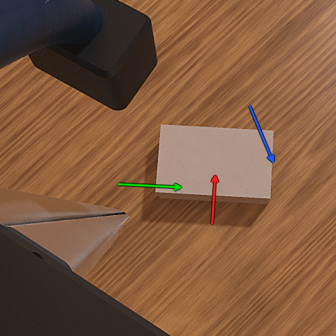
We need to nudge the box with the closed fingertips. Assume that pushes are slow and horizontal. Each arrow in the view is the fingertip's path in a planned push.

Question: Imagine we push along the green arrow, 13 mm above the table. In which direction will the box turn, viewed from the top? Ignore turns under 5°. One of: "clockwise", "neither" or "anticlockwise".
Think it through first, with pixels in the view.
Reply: The push goes from [119, 184] to [180, 187].
In the view, it goes mostly right.
The center of mass is at [215, 165].
The push's line passes below the center of mass.
Pushing right, below the center of mass, turns it counterclockwise.
Answer: anticlockwise
